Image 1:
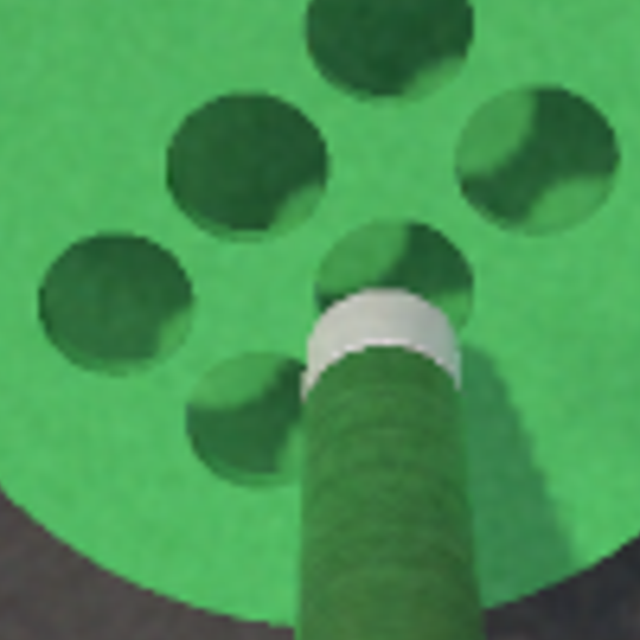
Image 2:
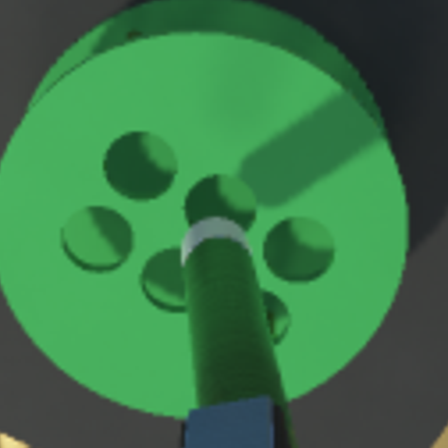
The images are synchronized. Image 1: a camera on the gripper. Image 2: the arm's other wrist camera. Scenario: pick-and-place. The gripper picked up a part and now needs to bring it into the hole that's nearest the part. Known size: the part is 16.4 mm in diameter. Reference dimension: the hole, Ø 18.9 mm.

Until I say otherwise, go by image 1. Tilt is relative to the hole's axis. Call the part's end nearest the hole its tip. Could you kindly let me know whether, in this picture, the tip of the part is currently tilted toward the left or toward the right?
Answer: The tip is tilted toward the left.
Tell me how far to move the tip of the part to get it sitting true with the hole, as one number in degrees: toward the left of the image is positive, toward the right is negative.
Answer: -2°
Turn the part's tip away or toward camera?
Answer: away
